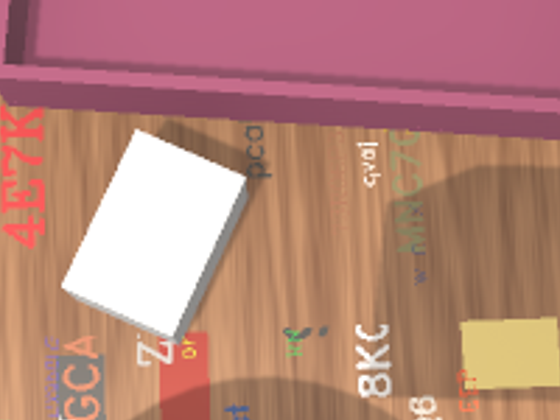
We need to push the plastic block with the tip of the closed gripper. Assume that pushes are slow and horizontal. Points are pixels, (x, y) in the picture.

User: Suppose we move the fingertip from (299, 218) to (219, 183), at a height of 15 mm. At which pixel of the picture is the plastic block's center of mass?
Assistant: (158, 240)

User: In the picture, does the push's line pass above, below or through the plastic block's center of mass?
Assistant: Above it

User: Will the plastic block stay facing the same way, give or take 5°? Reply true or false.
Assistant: false
